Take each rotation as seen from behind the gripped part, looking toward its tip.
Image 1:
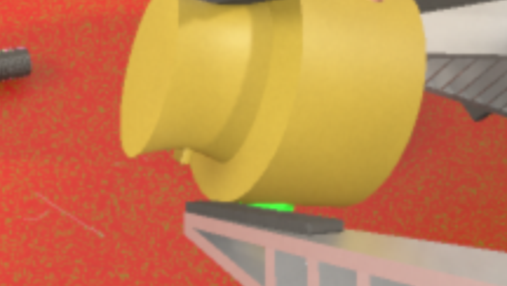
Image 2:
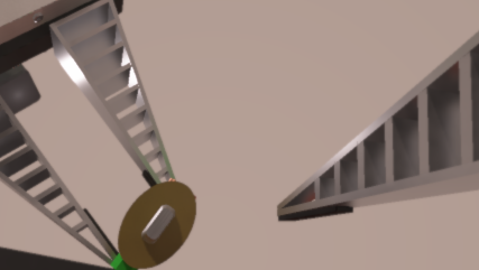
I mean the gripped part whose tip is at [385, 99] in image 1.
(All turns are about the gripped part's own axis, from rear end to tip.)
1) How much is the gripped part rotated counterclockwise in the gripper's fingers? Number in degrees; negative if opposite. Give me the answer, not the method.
-19
